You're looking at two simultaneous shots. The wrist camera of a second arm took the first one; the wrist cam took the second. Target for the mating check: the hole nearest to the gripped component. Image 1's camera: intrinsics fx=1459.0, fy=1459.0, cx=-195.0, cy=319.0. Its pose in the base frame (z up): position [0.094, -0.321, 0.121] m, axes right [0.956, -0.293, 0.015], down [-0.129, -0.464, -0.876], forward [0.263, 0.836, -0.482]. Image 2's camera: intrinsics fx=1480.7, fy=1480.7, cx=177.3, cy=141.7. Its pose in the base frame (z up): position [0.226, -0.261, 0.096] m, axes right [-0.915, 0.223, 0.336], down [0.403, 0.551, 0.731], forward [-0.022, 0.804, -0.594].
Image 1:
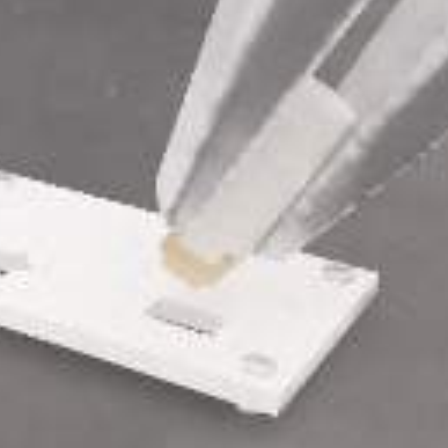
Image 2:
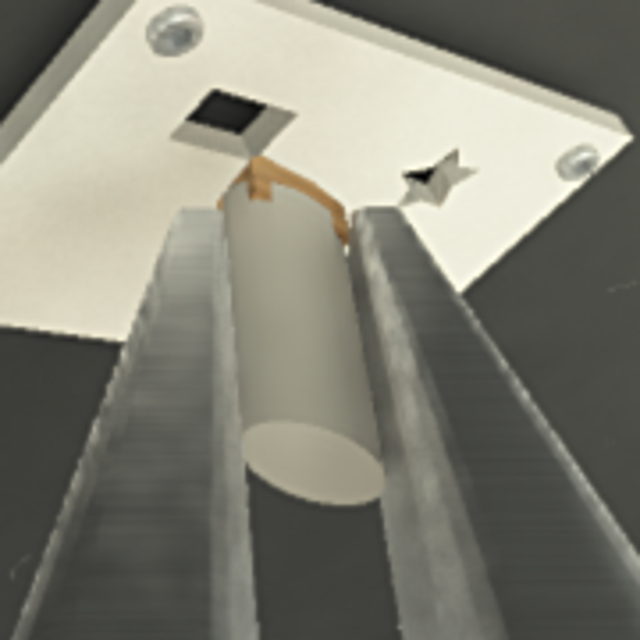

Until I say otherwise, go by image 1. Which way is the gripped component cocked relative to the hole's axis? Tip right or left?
Left
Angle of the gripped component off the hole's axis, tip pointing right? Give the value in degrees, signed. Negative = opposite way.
-23
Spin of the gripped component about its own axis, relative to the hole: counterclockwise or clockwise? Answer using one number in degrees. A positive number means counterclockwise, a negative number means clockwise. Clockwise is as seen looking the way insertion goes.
3
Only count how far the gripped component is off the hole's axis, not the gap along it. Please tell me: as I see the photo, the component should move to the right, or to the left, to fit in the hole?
To the right
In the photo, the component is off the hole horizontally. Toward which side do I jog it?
The right side
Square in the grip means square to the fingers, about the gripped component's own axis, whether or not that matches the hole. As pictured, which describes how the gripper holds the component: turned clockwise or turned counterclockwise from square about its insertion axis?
It's held turned clockwise from square.
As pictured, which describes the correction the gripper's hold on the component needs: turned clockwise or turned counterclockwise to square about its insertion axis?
It needs to be turned counterclockwise.
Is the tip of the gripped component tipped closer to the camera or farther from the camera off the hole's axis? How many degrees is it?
11° farther
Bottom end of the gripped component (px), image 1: (182, 272)
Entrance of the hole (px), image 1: (184, 316)
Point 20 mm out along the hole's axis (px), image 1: (202, 205)
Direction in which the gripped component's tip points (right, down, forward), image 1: [-0.33, 0.66, 0.67]
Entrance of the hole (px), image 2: (234, 126)
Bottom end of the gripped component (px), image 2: (277, 180)
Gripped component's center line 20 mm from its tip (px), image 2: (294, 312)
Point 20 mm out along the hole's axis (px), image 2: (309, 279)
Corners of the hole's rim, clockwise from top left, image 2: (212, 87), (298, 113), (253, 161), (167, 139)
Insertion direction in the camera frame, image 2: [-0.34, -0.73, 0.59]
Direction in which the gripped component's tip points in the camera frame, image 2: [-0.02, -0.56, 0.83]
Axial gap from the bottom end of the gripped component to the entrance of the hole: 8.0 mm
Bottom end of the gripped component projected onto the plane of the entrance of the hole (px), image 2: (248, 122)
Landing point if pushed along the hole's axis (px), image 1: (175, 316)
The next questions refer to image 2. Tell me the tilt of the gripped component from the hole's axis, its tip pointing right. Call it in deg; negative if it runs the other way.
11
